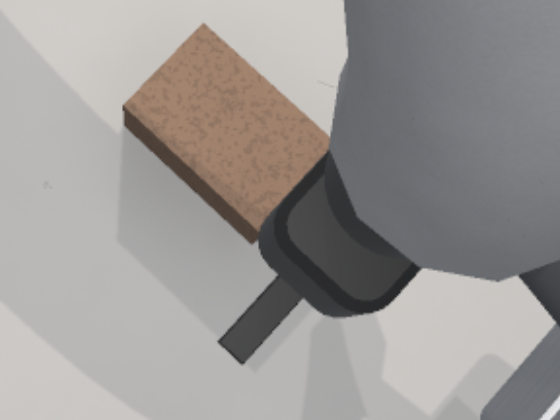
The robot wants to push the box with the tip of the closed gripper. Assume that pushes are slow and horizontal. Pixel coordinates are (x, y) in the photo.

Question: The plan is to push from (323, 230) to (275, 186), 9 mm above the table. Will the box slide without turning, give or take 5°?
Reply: Yes
